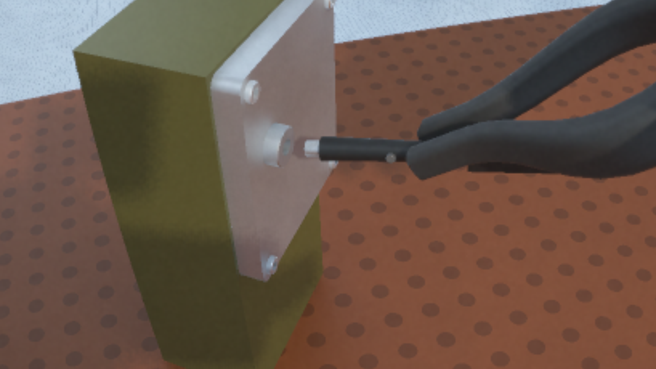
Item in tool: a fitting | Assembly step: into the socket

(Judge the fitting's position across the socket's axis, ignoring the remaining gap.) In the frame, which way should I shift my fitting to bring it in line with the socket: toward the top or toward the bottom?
bottom

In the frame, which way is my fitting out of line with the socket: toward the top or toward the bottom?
top

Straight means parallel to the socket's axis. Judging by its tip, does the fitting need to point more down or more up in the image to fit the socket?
up
